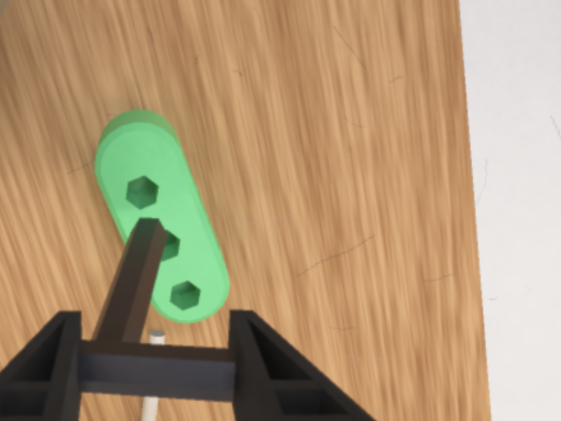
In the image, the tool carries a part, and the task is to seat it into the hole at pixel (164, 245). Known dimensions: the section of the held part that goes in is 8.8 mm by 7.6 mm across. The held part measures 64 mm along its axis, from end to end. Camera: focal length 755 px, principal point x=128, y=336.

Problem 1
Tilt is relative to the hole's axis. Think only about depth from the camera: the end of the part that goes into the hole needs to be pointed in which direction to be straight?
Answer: Away from the camera
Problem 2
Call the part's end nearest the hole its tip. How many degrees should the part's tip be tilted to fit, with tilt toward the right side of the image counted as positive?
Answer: -8°
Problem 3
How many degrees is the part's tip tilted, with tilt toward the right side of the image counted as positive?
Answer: 8°
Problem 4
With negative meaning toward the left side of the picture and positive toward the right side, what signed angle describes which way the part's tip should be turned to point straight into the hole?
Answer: -8°
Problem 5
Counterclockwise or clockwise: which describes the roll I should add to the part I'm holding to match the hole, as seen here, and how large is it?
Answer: Counterclockwise, 22°.
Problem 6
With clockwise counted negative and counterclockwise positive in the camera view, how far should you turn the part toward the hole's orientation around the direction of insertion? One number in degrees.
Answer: +22°
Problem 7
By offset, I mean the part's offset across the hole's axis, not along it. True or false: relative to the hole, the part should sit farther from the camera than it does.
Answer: True
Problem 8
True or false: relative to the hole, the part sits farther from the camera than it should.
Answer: False
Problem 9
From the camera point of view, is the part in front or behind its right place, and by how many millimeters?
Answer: In front, 10.6 mm
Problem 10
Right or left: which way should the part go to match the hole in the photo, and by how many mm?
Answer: Right, 3.5 mm
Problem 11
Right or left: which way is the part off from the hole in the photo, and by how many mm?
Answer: Left, 3.5 mm
